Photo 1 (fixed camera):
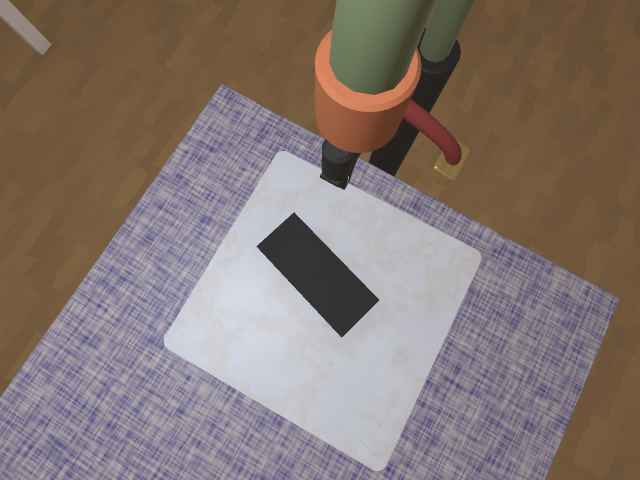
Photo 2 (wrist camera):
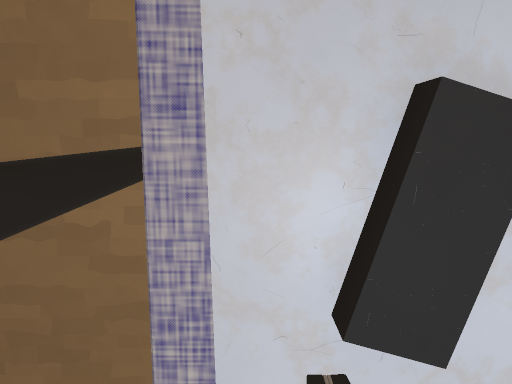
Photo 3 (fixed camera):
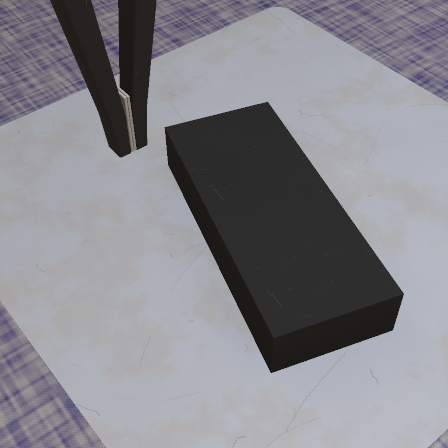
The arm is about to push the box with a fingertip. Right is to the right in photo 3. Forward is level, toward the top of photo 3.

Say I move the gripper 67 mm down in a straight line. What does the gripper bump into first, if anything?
Nothing
